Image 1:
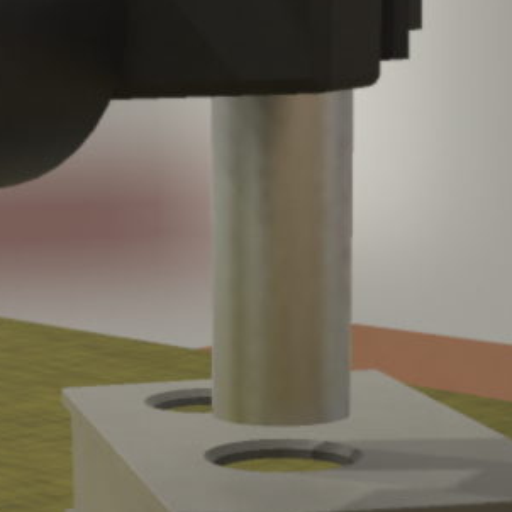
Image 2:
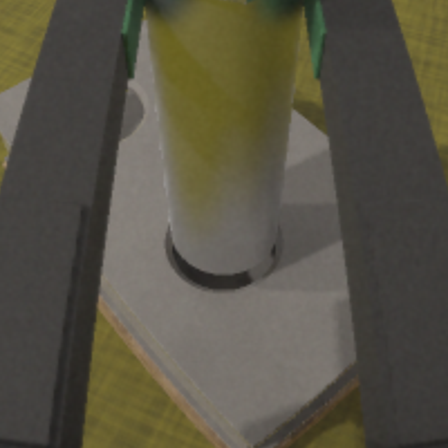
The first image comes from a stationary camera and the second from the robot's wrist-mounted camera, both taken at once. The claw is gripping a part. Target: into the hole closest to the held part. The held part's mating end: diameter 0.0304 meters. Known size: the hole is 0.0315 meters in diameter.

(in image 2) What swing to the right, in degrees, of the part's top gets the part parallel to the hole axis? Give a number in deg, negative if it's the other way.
0
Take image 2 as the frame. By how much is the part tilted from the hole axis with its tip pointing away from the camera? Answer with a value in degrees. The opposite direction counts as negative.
-1
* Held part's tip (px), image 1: (280, 413)
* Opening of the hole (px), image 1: (282, 454)
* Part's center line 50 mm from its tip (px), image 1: (281, 191)
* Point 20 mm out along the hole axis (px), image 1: (282, 368)
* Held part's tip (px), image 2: (224, 228)
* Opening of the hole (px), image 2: (224, 241)
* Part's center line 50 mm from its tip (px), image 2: (224, 115)
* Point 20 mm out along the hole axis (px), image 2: (224, 206)
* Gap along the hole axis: 9.8 mm
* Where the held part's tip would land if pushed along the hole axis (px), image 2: (224, 244)
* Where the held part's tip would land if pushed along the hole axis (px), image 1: (280, 455)
